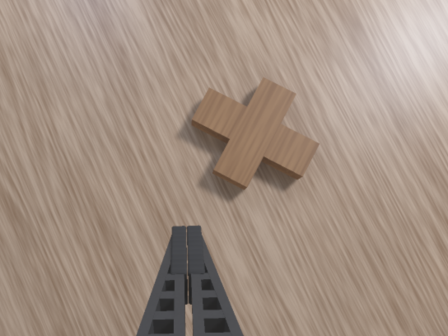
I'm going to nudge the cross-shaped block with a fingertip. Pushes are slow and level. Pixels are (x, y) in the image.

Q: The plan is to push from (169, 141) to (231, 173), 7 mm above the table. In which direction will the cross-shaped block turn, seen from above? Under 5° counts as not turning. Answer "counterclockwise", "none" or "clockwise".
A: counterclockwise
